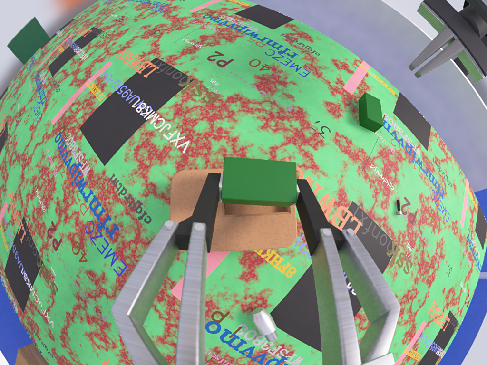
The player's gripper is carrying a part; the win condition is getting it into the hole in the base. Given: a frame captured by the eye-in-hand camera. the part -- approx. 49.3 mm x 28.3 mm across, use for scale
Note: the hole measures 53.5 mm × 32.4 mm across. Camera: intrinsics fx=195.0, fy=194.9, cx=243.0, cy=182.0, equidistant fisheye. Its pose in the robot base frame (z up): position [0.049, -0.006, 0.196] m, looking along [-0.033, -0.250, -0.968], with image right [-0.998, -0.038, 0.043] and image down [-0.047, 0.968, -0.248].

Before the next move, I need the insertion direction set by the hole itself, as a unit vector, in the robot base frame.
[0.00, 0.00, -1.00]
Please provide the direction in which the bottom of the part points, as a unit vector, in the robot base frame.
[0.00, 0.00, -1.00]
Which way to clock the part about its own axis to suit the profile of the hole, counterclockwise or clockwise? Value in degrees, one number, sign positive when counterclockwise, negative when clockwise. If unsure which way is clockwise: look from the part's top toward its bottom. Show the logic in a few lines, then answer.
Across its bottom, its midline runs from (224, 184) to (287, 188)
Matched to the hole, that would run from (224, 188) to (287, 185)
So it's rolled about 6° clockwise
Answer: 6
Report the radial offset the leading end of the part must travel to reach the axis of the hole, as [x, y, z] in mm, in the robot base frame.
[-1.2, 2.3, 0.0]
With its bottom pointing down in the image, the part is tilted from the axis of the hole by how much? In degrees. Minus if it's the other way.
0
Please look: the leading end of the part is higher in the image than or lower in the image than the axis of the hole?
Higher
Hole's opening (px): (256, 194)
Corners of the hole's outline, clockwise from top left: (223, 176), (284, 174), (288, 211), (224, 214)
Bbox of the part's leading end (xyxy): [223, 167, 287, 206]
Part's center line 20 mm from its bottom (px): (260, 180)
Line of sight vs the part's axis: 15°
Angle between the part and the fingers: 48°
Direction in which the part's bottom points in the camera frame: [-0.04, 0.25, 0.97]
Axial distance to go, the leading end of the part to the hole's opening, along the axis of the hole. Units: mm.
Unclear when looking along the axis: roughly 12 to 30 mm. A look from the side would help.
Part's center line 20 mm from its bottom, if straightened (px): (260, 180)
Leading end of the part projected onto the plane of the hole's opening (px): (254, 191)
